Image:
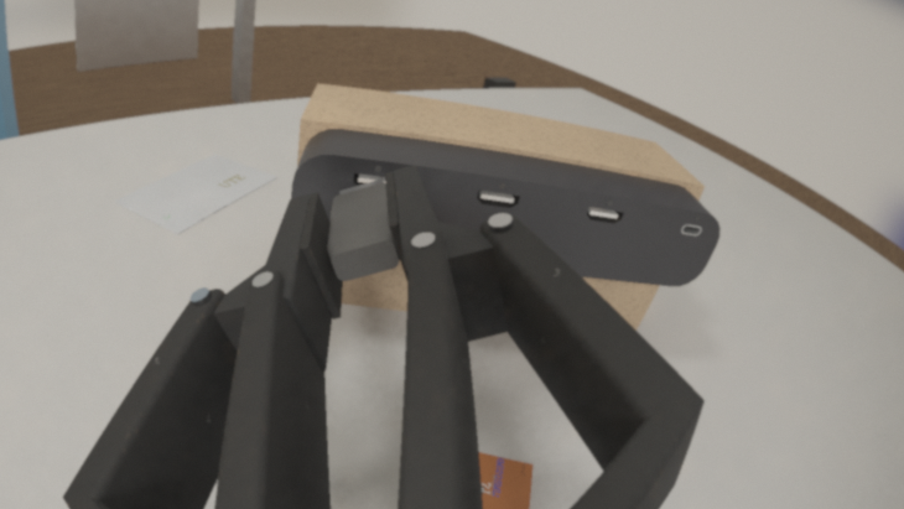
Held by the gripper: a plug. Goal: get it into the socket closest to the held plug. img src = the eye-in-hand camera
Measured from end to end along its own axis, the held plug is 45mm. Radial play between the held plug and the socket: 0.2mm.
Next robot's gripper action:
Swing the plug's tail end 3 degrees to the left and 5 degrees away from the viewer, pivoting on its tip. Twist it 24 degrees clockwise, as seen from its tail end. Shift the plug 3.9 mm to the right and 2.6 mm toward the viewer. Then guide it straight in.

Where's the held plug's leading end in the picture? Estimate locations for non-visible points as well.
[363, 190]

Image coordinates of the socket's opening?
[375, 183]

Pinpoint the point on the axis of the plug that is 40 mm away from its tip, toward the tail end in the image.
[365, 252]

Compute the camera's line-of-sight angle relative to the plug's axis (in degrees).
22 degrees

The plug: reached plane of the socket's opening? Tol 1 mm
Yes

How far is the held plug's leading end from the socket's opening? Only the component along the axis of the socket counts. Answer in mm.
0.8 mm

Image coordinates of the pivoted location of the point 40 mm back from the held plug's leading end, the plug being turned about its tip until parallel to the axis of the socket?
[356, 262]

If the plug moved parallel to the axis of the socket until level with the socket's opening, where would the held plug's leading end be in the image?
[363, 189]
